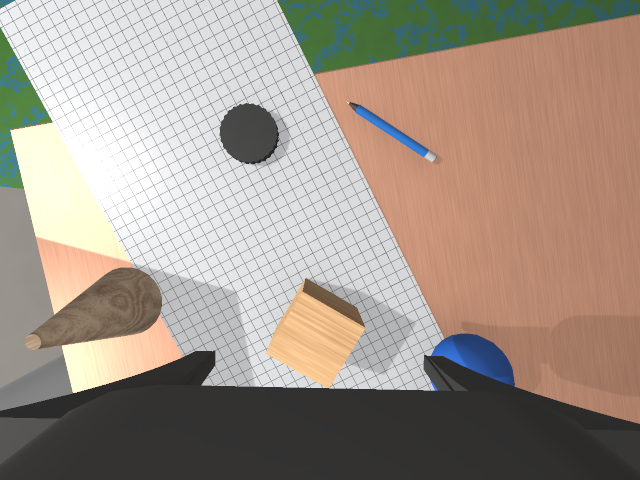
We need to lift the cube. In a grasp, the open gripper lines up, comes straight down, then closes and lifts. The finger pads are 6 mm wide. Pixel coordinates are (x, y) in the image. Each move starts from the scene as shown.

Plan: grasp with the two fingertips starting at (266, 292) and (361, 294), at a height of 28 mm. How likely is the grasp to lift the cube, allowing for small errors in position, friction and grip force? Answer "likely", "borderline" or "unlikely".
unlikely

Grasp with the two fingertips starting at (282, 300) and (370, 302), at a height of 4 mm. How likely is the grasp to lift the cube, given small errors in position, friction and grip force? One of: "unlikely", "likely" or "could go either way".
could go either way

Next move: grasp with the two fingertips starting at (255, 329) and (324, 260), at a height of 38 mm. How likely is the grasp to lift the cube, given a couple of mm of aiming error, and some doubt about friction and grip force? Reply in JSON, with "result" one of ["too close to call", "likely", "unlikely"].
{"result": "unlikely"}
